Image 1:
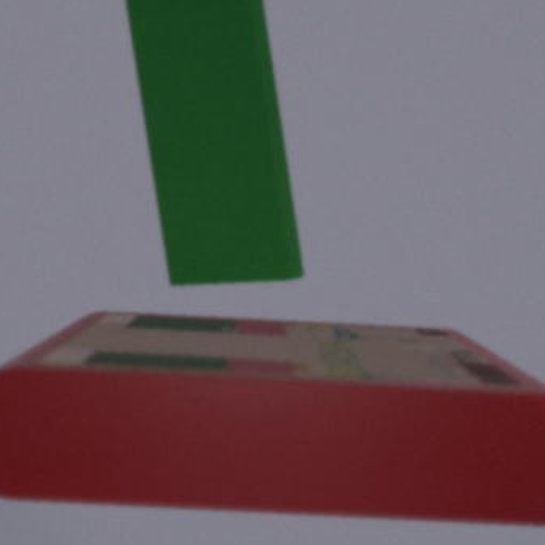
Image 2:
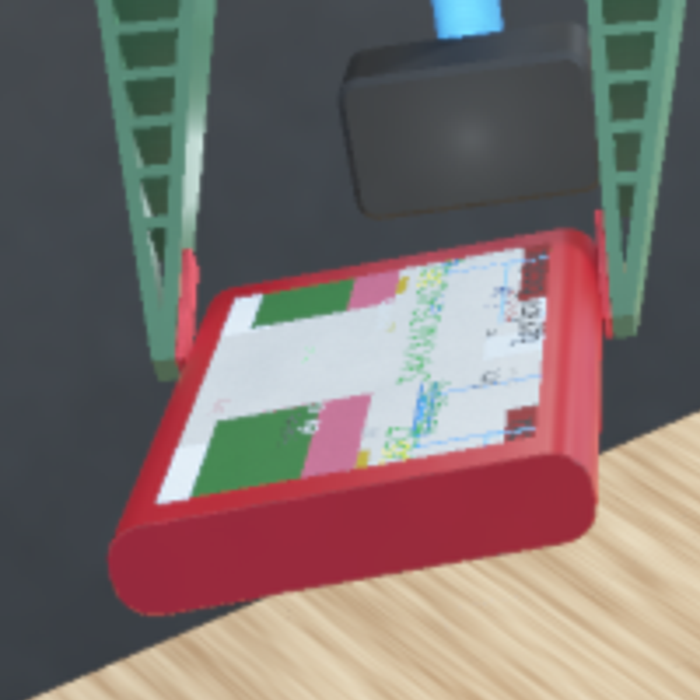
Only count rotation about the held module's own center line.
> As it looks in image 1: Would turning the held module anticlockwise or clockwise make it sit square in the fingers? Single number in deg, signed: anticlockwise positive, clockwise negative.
6
